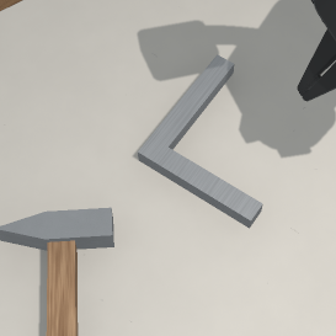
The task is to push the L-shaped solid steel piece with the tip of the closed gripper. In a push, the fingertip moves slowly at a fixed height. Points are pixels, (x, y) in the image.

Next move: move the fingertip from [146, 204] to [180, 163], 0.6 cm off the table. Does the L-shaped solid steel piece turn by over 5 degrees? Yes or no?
No
